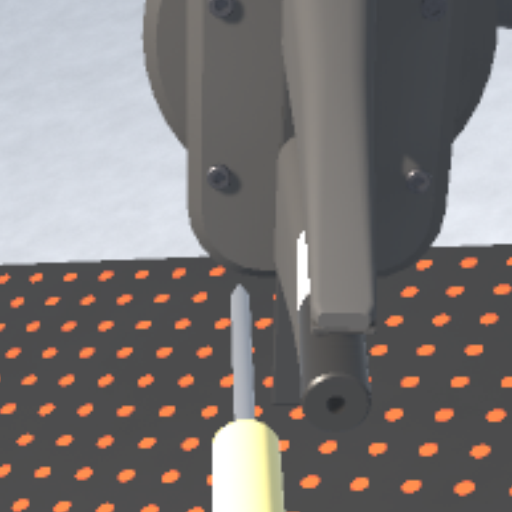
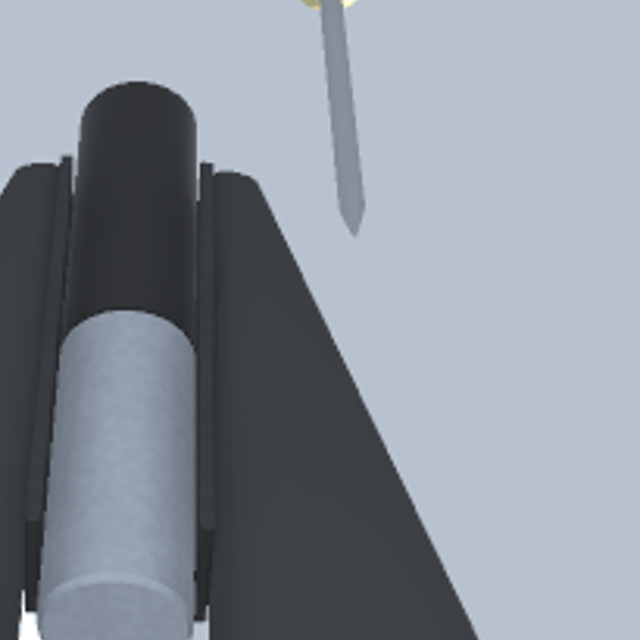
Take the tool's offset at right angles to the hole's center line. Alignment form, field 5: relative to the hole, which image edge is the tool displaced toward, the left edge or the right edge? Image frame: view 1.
Left edge
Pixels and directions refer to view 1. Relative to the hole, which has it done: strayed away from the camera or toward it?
toward
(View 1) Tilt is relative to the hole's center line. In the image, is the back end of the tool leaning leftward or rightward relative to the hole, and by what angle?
Rightward, 2°
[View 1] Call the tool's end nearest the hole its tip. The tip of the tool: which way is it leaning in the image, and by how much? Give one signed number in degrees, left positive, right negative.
2°
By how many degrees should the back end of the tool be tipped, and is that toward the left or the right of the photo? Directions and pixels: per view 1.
2°, toward the left.
